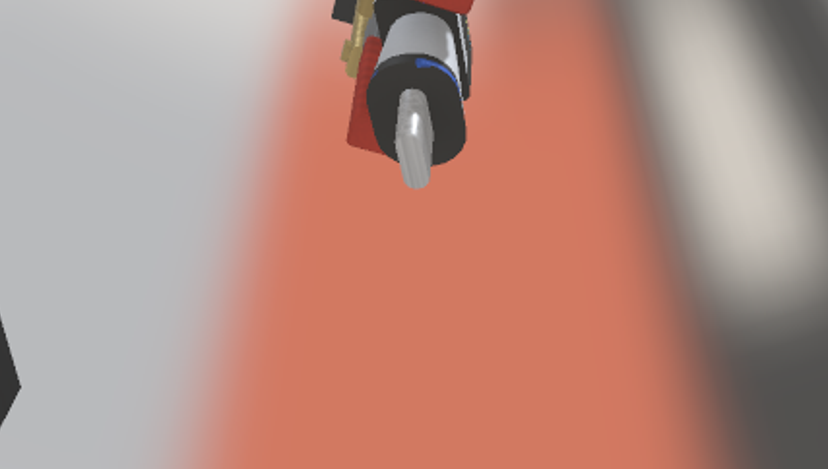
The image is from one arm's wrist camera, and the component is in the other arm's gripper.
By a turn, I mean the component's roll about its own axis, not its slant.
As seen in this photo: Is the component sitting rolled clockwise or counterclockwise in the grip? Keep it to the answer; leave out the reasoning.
Counterclockwise
